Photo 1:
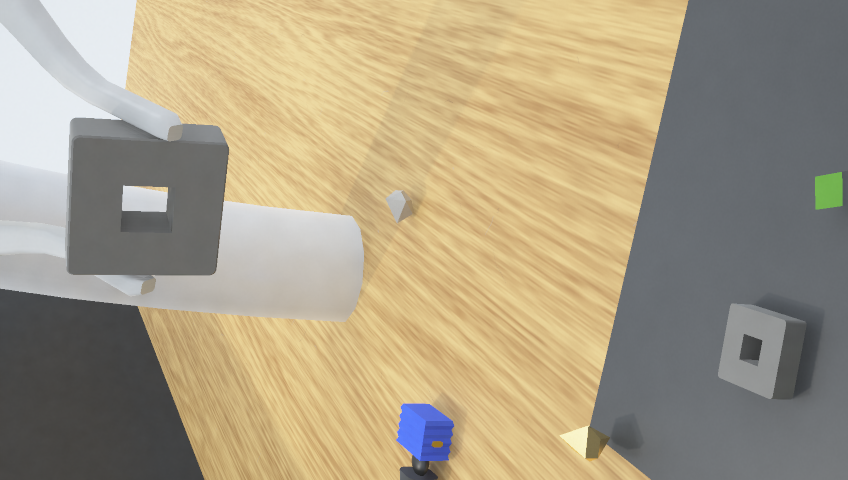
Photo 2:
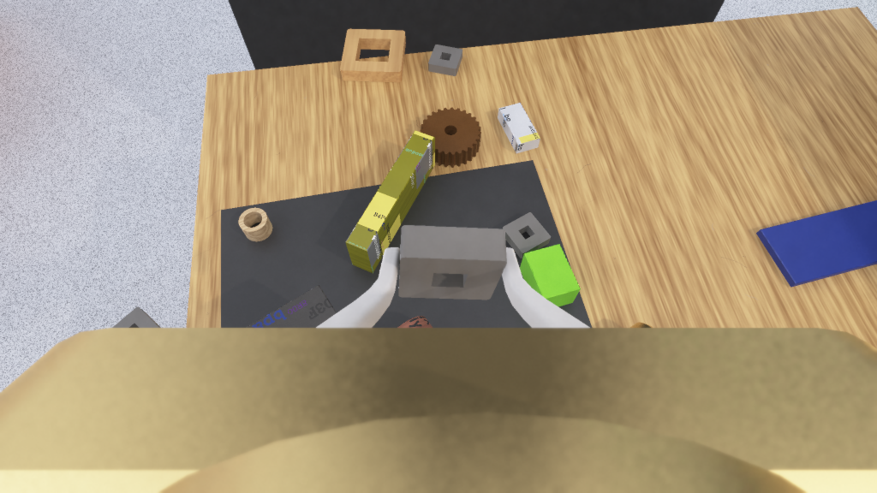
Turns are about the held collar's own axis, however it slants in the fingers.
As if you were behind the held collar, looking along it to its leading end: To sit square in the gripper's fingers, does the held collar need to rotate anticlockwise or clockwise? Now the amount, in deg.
5° anticlockwise
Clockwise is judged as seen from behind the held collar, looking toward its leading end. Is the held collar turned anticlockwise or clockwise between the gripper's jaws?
Clockwise
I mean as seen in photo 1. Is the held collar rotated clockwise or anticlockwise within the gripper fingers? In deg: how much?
5° anticlockwise
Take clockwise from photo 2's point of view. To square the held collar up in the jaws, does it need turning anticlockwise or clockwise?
Anticlockwise
